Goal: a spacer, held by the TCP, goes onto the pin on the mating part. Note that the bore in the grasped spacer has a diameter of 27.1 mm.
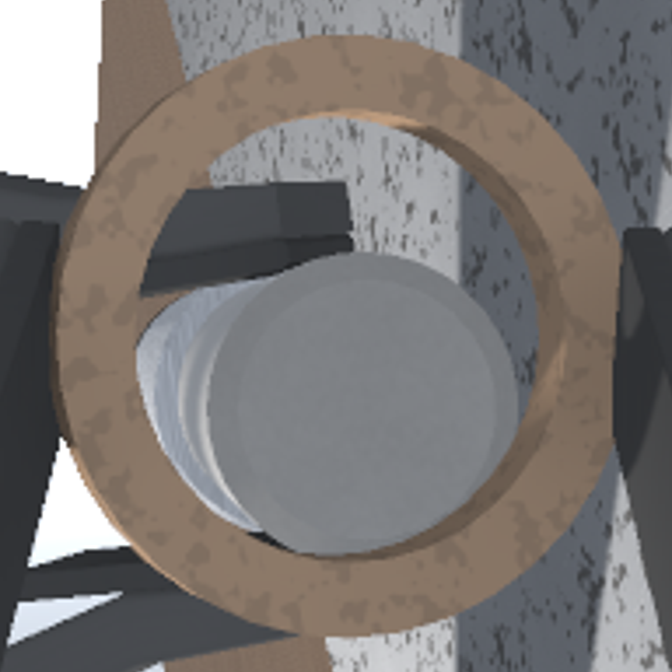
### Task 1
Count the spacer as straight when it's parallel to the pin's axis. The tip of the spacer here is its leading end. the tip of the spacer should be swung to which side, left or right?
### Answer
right
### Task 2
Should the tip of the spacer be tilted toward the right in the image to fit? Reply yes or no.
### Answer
yes
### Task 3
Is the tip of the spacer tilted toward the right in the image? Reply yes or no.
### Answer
no
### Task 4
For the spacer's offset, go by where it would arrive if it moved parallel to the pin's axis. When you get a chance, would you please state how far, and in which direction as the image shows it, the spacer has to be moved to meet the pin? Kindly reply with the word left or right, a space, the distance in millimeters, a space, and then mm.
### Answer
right 3.8 mm
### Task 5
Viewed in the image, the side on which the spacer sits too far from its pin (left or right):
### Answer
Left
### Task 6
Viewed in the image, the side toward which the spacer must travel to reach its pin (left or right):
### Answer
Right
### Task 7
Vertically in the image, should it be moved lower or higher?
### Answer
Lower
